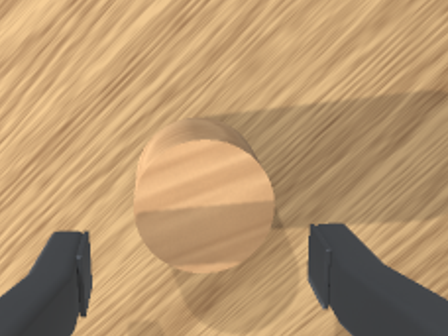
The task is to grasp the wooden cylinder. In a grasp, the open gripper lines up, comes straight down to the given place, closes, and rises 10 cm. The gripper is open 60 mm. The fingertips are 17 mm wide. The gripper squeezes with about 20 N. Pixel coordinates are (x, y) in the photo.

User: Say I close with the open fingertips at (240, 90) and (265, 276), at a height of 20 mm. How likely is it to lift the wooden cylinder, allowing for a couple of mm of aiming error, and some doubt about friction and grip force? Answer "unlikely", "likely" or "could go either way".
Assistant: could go either way
